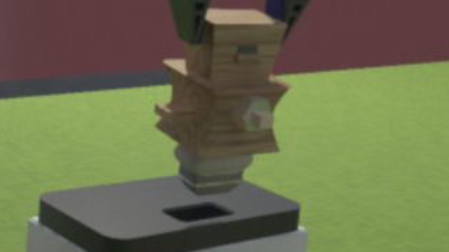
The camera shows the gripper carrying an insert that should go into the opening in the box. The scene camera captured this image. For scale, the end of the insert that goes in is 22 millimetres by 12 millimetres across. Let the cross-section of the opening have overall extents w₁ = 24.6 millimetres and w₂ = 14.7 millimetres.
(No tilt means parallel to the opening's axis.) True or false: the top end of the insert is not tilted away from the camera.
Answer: True
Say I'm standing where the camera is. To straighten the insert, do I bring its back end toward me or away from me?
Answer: Away
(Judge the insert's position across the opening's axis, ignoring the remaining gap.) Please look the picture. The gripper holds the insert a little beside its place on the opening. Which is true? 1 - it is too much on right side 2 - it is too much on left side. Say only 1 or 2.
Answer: 1
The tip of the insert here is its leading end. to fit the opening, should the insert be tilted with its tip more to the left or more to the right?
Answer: right
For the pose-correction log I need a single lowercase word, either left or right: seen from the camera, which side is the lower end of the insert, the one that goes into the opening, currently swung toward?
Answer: left
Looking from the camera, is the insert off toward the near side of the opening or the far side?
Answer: Near side
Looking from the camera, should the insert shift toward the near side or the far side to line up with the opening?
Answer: Far side
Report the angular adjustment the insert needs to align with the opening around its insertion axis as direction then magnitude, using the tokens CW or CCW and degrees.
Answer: CCW 5
